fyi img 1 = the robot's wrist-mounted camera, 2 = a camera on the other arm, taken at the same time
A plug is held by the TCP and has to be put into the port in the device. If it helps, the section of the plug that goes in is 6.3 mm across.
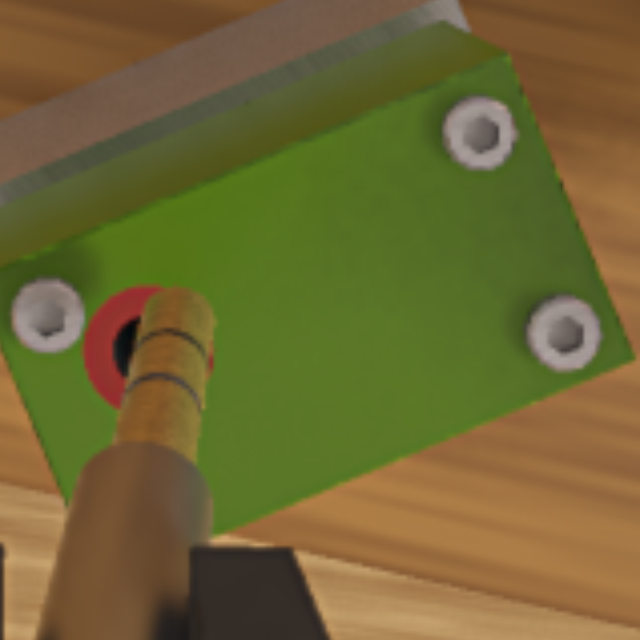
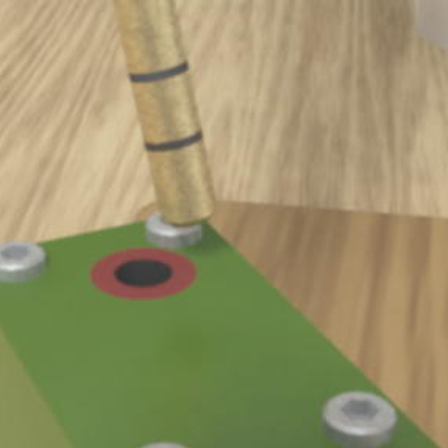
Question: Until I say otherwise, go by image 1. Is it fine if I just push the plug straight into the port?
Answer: No. Swing the plug's back end 9° right and 10° toward the camera, pivoting on its tip. Shift the plug 3.1 mm left and 5.0 mm away from the camera. Then push it straight in.
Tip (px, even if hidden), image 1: [179, 315]
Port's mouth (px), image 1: [148, 351]
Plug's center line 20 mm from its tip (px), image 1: [156, 433]
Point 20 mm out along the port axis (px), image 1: [154, 422]
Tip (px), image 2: [190, 220]
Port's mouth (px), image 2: [143, 273]
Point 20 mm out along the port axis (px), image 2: [139, 107]
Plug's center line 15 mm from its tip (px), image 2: [162, 87]
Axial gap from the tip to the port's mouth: 7.9 mm
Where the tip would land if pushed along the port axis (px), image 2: [191, 283]
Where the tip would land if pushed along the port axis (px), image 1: [175, 292]
